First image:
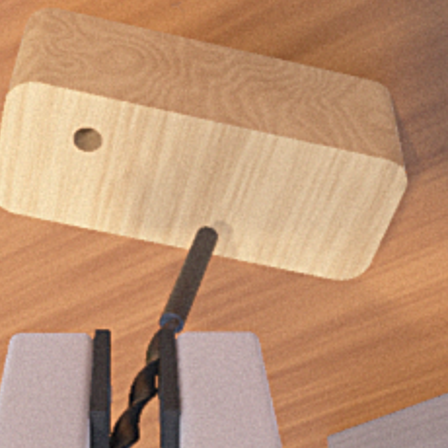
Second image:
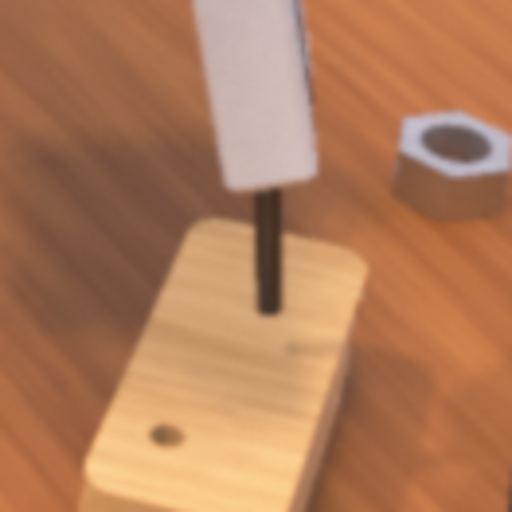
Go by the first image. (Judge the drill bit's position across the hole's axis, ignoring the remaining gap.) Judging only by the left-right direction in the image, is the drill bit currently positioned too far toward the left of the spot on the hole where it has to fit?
No
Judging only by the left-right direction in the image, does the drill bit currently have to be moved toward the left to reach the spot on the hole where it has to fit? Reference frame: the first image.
Yes
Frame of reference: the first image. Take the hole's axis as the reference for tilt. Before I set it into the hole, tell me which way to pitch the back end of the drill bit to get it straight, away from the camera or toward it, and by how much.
Away from the camera by 8.1°
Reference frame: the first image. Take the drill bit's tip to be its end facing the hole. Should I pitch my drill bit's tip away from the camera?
No.
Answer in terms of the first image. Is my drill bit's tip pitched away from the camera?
Yes.
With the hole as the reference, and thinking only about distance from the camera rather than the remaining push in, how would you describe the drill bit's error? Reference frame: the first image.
Further from the camera than the target
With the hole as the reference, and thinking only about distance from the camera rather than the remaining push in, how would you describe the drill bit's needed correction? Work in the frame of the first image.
Closer to the camera
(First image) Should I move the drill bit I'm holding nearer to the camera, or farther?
I should move it nearer.
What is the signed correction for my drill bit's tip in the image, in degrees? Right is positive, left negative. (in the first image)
-11.6°
